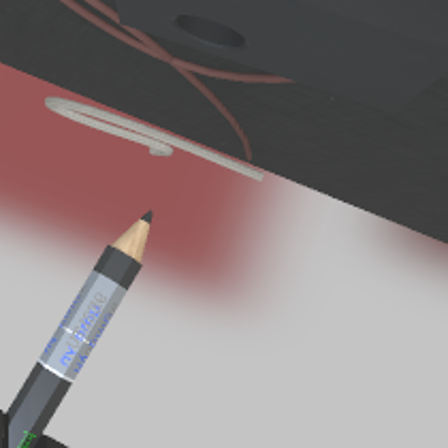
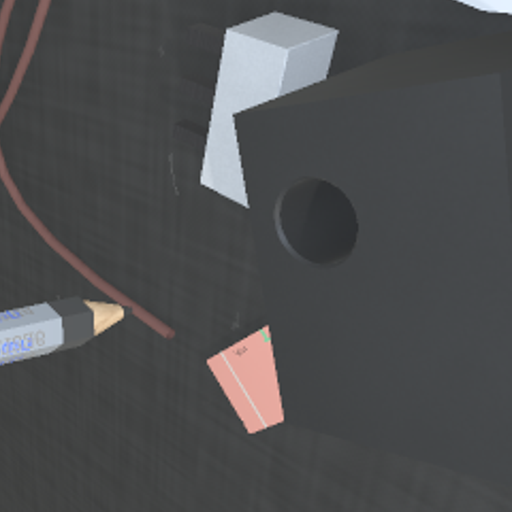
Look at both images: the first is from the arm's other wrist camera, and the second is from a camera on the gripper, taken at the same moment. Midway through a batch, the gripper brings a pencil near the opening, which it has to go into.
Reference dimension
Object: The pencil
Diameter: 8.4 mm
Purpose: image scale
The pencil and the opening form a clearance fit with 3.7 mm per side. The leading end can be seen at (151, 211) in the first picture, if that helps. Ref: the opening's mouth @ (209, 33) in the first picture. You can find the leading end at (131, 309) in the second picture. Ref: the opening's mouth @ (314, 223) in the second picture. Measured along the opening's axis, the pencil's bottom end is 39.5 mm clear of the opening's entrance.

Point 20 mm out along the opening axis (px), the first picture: (177, 121)
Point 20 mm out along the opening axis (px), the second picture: (221, 261)
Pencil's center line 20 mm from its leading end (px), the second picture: (30, 331)
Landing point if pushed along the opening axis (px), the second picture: (318, 231)
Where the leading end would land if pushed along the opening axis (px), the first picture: (216, 34)
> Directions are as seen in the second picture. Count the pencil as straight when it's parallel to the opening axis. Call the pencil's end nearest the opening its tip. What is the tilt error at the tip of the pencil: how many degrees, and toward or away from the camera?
8° away from the camera
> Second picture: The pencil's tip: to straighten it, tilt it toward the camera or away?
Toward, by 8°.
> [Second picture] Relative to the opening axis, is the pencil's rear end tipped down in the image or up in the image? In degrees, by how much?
Up, 8°
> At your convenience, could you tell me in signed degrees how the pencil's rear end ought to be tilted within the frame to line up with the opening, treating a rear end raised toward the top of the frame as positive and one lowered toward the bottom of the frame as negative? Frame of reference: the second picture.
-8°
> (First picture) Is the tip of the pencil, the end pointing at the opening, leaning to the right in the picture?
Yes
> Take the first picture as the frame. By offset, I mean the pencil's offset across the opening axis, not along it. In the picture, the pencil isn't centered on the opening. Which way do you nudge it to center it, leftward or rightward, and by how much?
Leftward, 1.4 mm
